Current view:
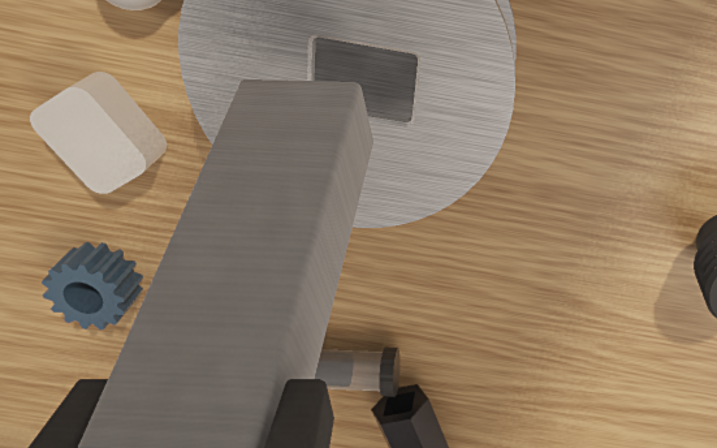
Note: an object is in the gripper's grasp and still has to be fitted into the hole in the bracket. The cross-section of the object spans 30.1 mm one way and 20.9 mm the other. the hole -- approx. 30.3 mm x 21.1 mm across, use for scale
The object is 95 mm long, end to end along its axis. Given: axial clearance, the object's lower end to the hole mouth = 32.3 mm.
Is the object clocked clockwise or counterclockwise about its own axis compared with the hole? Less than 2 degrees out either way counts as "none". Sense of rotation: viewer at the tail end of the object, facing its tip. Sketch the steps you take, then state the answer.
Across its tip, its midline runs from (251, 112) to (367, 115)
Matched to the hole, that would run from (248, 104) to (368, 123)
So it's rolled about 10° counterclockwise
Answer: counterclockwise
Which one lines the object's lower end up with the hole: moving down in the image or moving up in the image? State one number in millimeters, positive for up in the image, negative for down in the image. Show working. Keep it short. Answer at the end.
Tip at (309, 114), hole at (362, 82)
Gap along the axis ≈ 32.3 mm
Pushed straight in, it lands at (336, 76)
Its miss has a component of 6.2 px up in the image
Scale that way ≈ 3.41 px/mm
Offset = 6.2 / 3.41 = 1.8 mm
Answer: -1.8
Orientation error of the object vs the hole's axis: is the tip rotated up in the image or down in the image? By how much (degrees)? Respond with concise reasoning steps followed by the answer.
Tip at (309, 114)
50 mm back along its center line: (255, 270)
If it were straight, that would be at (246, 201)
The difference has a component of 78.6 px down in the image
At about 4.38 px/mm, that's 78.6 / 4.38 = 17.9 mm
Its tail end leans asin(17.9 / 50) = 21° that way, so its tip points up in the image
Answer: 21 degrees up
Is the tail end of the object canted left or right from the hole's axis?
left
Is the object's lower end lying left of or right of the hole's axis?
left
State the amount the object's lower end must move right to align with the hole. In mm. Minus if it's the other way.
7.5
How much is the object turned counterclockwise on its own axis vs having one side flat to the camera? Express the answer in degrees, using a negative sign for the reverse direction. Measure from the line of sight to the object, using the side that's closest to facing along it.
27
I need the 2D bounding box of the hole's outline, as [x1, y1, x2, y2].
[309, 36, 418, 124]
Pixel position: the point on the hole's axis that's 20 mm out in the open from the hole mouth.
(349, 104)
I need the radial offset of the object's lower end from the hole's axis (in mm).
7.7
